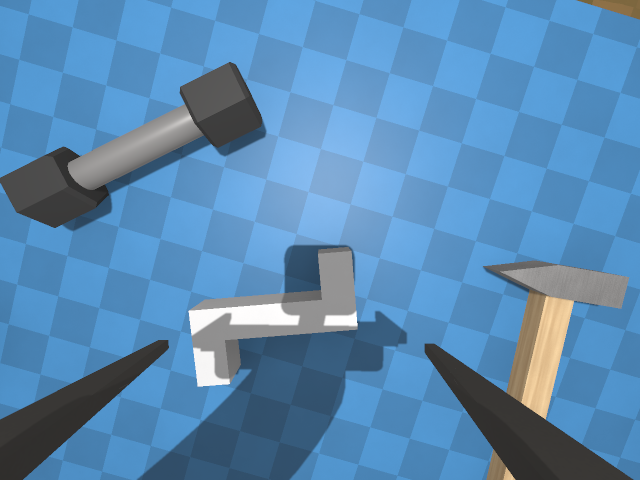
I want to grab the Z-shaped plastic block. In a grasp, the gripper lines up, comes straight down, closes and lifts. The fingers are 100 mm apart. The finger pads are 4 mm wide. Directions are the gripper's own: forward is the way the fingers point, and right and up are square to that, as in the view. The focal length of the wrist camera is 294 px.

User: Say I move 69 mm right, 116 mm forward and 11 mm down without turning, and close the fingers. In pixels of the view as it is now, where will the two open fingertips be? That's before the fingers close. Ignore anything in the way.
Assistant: [333, 295] and [461, 296]

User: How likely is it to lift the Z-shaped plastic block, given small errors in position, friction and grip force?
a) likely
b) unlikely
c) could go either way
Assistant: b
